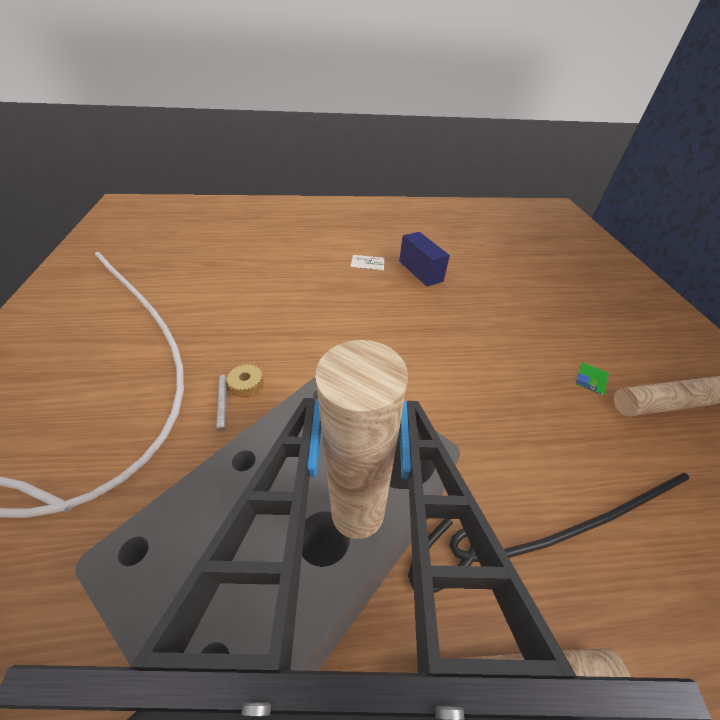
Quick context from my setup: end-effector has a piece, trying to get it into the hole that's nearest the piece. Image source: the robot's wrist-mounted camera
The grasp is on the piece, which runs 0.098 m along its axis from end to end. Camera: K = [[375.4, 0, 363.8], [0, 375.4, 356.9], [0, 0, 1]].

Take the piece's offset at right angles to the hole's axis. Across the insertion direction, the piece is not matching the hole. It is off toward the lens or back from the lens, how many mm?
Back from the lens, 6 mm.
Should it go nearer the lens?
Yes
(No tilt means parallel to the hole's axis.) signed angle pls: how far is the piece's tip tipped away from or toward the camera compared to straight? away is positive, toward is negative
+2°
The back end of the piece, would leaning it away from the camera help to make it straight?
Yes
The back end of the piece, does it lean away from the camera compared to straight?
No
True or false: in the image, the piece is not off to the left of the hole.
True
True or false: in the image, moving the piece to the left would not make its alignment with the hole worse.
True
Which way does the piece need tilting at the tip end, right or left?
Left
